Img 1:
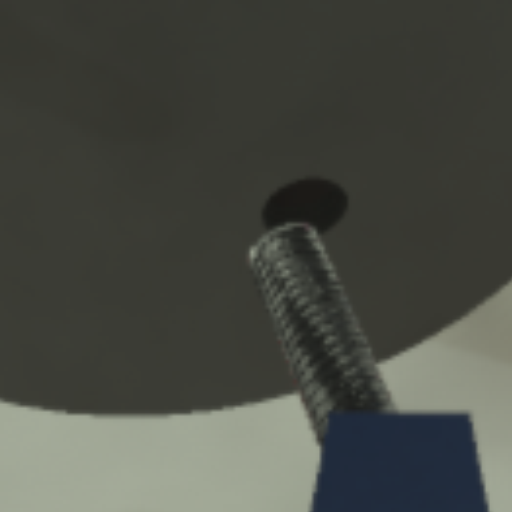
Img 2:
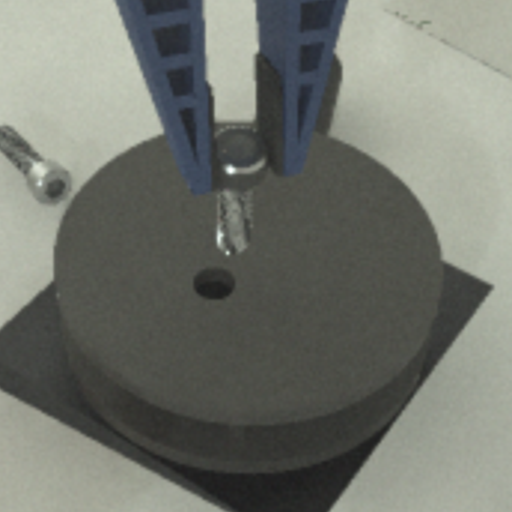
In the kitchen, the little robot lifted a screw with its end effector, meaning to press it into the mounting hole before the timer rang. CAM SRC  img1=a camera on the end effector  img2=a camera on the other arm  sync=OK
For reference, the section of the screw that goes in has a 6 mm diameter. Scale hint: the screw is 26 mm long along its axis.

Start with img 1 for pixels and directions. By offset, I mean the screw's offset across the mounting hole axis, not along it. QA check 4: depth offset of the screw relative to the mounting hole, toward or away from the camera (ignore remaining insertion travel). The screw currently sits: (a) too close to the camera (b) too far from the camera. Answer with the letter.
a
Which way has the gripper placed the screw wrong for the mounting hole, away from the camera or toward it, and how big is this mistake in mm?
Toward the camera, 4.3 mm.
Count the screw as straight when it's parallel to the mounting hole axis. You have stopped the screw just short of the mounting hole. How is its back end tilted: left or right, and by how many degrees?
Right, 9°
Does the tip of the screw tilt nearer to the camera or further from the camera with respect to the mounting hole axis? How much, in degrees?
3° nearer
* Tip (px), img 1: (282, 246)
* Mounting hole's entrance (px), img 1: (305, 209)
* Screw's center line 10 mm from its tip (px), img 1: (326, 352)
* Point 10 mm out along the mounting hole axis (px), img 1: (326, 305)
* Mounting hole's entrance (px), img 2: (214, 283)
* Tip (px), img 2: (232, 240)
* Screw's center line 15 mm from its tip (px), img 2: (236, 189)
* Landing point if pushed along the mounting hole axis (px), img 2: (231, 266)
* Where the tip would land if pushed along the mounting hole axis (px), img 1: (270, 182)
